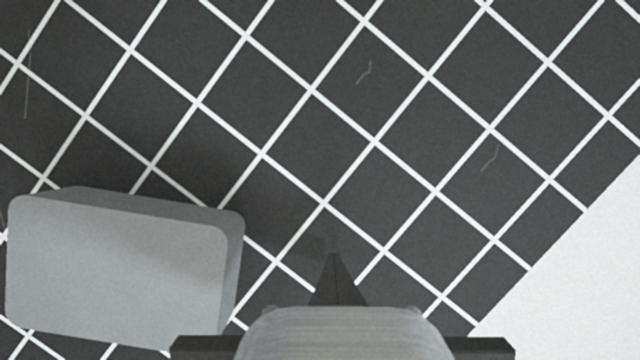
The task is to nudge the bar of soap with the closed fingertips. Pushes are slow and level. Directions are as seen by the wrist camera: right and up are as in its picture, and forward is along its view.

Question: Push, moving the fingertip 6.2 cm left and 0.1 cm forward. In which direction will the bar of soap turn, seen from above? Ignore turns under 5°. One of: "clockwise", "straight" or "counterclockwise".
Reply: straight
